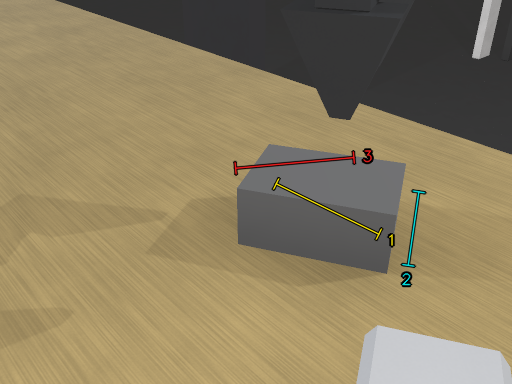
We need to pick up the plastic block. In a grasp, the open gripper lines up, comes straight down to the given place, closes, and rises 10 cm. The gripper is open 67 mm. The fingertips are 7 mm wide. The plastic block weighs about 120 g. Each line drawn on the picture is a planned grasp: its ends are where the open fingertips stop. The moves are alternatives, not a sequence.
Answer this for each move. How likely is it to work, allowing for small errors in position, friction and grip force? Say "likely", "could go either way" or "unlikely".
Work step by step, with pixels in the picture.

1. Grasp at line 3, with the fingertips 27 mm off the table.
Open fingertips: (235, 168) and (353, 157)
Way in: clear.
The fingers overlap it by 6 mm from their tips.
They meet a corner or a slope.
That's too steep for friction to hold.
Answer: unlikely

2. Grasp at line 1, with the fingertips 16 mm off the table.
Open fingertips: (276, 183) and (378, 234)
Way in: a finger hits the plastic block at (273, 158).
Answer: unlikely
